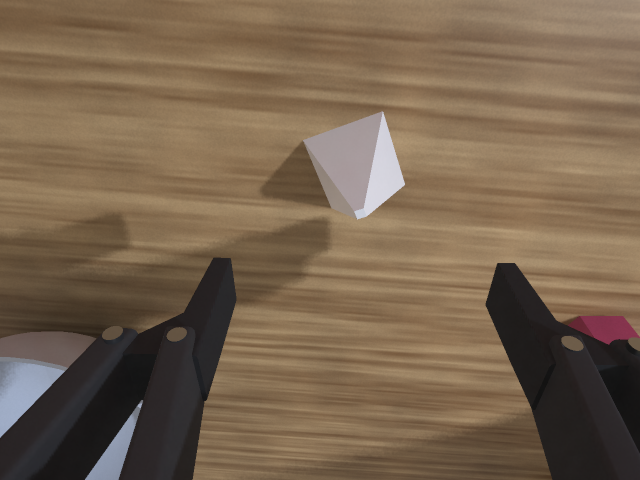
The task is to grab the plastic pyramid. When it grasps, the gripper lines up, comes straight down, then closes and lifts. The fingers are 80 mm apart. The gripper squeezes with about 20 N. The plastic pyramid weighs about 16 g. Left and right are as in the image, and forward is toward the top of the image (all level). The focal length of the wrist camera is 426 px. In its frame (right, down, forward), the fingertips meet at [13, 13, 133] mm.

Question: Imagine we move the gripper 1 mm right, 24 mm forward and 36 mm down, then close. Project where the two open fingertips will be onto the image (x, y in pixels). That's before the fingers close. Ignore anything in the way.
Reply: [247, 162] and [476, 165]

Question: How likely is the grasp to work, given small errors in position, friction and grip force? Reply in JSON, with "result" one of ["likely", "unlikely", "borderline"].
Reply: {"result": "borderline"}

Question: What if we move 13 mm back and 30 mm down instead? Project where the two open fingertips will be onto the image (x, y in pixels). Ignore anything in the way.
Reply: [252, 258] and [460, 261]

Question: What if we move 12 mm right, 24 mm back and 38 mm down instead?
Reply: [287, 268] and [480, 271]

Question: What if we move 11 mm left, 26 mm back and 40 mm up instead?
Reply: [176, 446] and [473, 455]

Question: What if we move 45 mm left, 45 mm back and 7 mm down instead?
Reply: [135, 356] and [342, 361]

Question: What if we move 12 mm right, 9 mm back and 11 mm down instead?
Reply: [277, 281] and [510, 285]

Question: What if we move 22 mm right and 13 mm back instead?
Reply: [304, 311] and [549, 316]

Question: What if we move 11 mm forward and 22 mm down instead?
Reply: [242, 213] and [479, 217]
